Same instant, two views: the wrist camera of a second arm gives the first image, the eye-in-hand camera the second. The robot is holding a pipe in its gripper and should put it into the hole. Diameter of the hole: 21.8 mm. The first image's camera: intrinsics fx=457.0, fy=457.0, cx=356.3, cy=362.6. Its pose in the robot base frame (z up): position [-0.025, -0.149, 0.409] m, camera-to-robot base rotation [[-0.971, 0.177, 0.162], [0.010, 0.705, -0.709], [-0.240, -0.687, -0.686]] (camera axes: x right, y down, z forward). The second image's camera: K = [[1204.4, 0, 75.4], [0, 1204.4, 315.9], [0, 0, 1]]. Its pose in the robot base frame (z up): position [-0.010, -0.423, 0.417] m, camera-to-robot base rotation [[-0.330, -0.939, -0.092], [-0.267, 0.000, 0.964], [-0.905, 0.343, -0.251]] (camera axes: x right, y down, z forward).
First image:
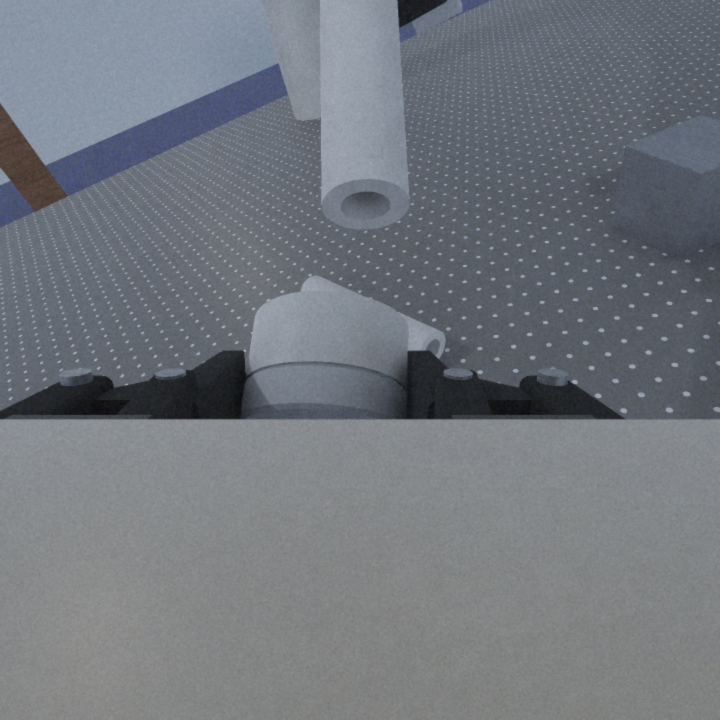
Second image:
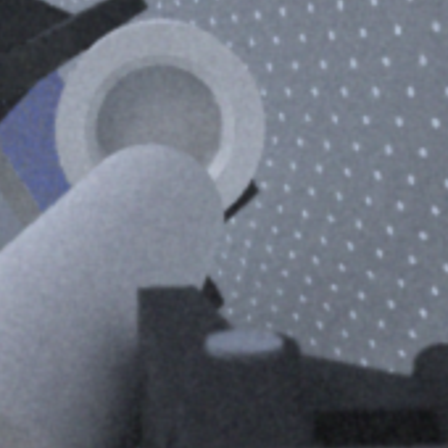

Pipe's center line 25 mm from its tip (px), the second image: (123, 255)
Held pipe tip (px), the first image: (365, 206)
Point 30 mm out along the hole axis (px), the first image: (340, 225)
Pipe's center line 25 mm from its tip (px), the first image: (362, 120)
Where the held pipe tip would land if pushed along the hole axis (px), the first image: (358, 318)
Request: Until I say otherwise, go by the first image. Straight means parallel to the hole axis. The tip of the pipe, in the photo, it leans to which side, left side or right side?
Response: right
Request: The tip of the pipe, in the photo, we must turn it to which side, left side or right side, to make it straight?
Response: left
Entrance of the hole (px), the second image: (159, 131)
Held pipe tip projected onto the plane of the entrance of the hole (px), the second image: (147, 181)
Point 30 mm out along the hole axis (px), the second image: (165, 157)
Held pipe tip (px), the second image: (150, 217)
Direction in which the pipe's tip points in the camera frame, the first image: [0.03, 0.97, -0.24]
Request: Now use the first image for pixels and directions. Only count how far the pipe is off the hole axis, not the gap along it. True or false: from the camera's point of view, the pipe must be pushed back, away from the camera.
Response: True
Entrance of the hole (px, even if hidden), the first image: (332, 330)
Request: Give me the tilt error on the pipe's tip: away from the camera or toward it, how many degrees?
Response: Away from the camera, 8°
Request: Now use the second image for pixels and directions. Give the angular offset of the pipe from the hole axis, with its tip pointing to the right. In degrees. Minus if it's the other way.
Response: 9
